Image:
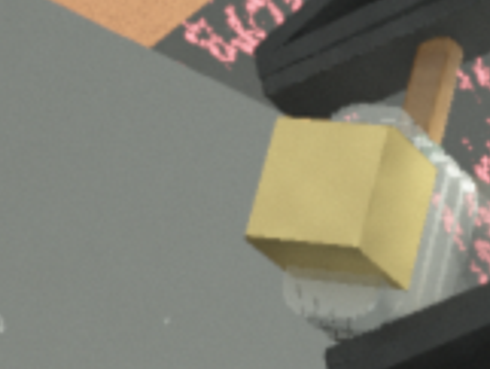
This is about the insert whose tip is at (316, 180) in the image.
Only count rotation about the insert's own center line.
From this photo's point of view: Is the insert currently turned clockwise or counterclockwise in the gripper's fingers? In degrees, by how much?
29.0° clockwise

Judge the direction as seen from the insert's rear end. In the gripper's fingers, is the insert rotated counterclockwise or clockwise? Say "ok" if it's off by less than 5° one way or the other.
Counterclockwise
